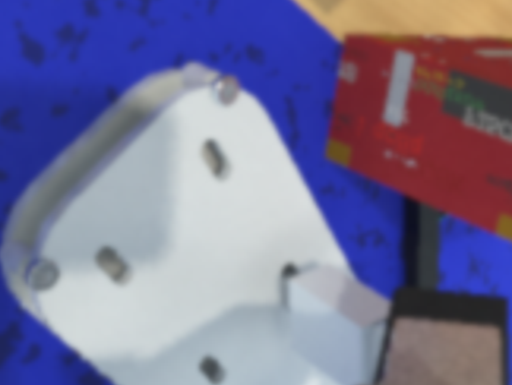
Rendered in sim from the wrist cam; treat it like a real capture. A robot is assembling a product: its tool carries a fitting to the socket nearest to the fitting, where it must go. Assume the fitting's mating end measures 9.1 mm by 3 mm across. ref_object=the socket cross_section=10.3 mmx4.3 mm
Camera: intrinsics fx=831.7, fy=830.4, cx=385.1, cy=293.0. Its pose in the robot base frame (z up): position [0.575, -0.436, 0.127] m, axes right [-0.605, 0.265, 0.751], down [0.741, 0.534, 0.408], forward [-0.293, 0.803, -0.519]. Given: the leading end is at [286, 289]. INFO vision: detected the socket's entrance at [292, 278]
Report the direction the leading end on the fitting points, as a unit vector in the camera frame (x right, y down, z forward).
[-0.67, -0.42, 0.62]
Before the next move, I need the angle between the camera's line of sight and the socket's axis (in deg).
53 deg
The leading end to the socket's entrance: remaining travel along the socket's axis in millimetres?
0.6 mm
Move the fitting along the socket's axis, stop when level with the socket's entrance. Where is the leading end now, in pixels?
[284, 288]
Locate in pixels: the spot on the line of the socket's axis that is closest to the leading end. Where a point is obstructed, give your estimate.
[294, 279]
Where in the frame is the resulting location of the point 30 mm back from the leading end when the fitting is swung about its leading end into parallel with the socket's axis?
[385, 348]
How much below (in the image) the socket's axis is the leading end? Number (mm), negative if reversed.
3.0
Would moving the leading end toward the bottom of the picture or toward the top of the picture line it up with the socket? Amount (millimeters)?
Up, 3.0 mm
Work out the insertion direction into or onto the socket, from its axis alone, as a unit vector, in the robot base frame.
[0.00, 0.00, -1.00]
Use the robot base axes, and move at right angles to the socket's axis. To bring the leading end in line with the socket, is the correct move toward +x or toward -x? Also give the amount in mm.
-x, 3.1 mm
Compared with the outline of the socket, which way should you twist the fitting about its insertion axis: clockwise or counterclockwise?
Twist it counterclockwise.
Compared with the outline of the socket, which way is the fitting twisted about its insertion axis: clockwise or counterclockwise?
It's twisted clockwise.
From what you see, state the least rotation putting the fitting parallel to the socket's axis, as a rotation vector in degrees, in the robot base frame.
[-6, -5, 0]
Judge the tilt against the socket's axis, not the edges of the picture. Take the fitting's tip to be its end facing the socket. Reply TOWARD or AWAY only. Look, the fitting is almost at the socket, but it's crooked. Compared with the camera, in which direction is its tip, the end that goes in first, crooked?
AWAY
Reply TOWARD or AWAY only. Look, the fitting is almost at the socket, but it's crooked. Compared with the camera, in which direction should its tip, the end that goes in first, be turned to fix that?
TOWARD
